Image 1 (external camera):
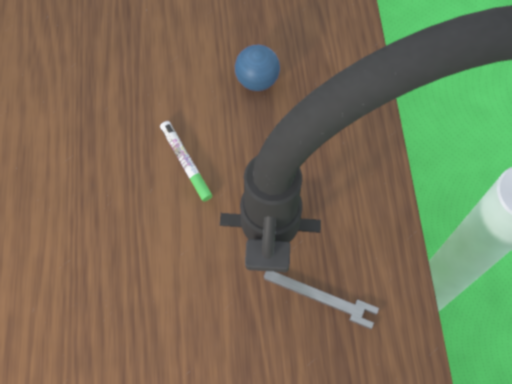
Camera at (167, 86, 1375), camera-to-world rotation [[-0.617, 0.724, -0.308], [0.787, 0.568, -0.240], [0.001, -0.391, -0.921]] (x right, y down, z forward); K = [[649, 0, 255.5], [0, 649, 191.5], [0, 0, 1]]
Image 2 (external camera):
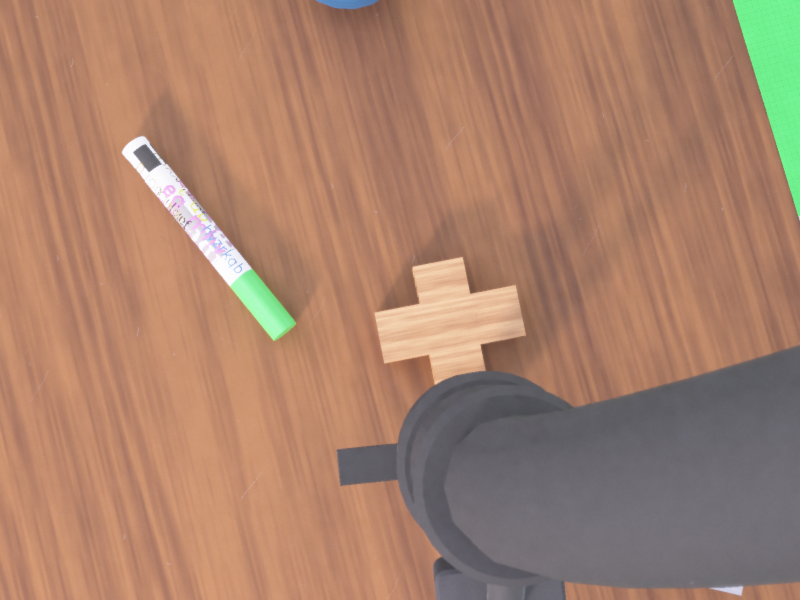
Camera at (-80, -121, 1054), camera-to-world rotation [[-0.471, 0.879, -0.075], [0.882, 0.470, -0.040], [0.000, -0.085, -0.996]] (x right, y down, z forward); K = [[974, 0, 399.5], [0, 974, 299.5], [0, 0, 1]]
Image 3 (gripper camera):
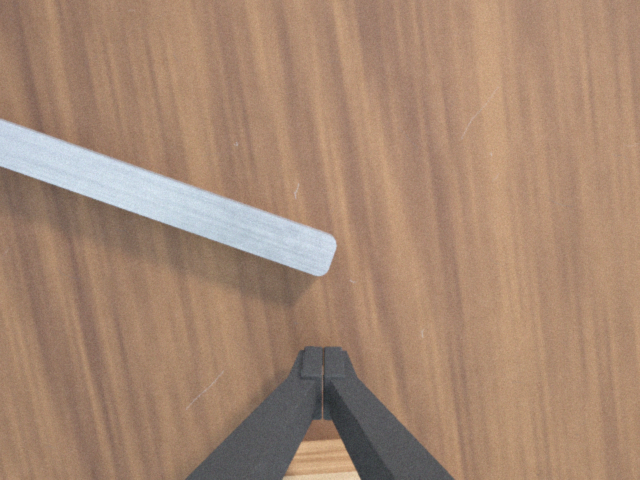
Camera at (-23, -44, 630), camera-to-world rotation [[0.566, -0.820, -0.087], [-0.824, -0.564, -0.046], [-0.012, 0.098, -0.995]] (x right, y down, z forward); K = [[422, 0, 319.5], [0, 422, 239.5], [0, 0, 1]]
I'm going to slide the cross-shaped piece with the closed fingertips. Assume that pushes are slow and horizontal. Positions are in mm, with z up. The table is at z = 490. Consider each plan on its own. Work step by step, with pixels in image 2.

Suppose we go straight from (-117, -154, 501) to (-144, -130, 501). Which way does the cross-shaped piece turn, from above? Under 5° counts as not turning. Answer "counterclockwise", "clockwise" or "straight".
Center of mass: (449, 324)
Path: (379, 298) to (438, 275)
Looking along the push, its line passes 28 mm left of the center of mass.
Pushing on the left turns it clockwise.
Answer: clockwise

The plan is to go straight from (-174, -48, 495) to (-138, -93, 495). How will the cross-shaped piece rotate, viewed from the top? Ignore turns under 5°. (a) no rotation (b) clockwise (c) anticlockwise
Center of mass: (449, 324)
Path: (588, 297) to (489, 316)
The line of the push goes through the center of mass.
That leaves almost no lever to turn it.
Answer: a
